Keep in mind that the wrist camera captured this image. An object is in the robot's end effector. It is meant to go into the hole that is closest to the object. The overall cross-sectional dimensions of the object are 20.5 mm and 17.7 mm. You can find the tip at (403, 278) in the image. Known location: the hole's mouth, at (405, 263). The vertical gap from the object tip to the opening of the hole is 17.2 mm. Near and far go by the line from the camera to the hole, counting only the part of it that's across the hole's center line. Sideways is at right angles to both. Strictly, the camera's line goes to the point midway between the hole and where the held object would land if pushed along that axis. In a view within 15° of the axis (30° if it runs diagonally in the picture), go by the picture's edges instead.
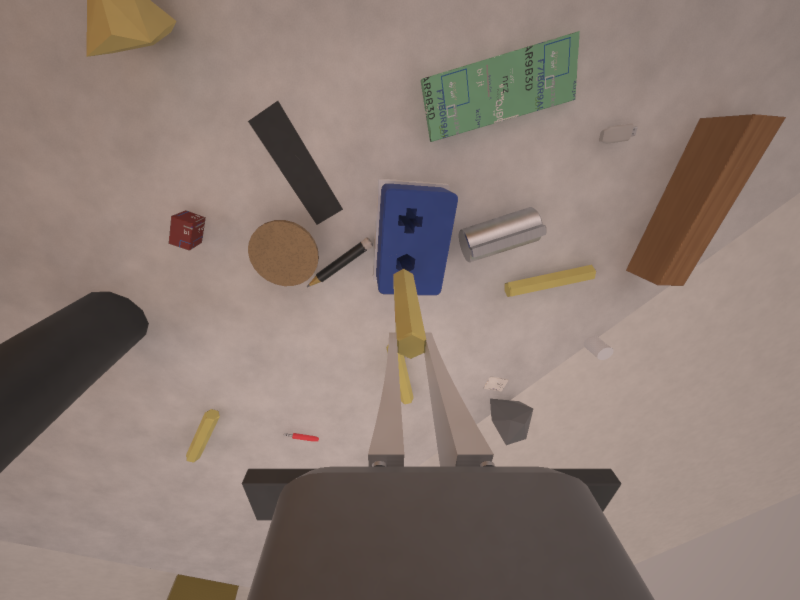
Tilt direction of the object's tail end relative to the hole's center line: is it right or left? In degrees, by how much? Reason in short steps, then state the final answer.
Tip at (403, 278)
50 mm back along its center line: (406, 304)
If it were straight, that would be at (412, 304)
The difference has a component of 5.5 px left
At about 1.3 px/mm, that's 5.5 / 1.3 = 4.2 mm
Its tail end leans asin(4.2 / 50) = 5° that way, so its tip points right
Final answer: Left, 5°
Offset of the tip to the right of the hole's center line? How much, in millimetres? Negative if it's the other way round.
-7.2
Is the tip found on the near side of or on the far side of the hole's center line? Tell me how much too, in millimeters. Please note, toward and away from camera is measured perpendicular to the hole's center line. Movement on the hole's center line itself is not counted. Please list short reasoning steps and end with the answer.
Tip at (403, 278), hole at (405, 263)
Gap along the axis ≈ 17.2 mm
Pushed straight in, it lands at (400, 271)
Its miss has a component of 5.4 px to the far side
Scale that way ≈ 0.96 px/mm
Offset = 5.4 / 0.96 = 5.6 mm
Final answer: Far side, 5.6 mm
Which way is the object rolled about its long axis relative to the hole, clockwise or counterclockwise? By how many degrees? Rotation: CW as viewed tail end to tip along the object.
Counterclockwise, 4°
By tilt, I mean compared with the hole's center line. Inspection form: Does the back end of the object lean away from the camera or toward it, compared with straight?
The back end leans 3° toward the camera.
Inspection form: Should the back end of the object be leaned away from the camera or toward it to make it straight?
The back end should be leaned 3° away from the camera.
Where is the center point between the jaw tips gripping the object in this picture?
(409, 337)
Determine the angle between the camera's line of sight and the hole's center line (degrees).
23°
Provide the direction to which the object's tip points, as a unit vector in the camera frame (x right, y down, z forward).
[0.00, -0.48, 0.88]
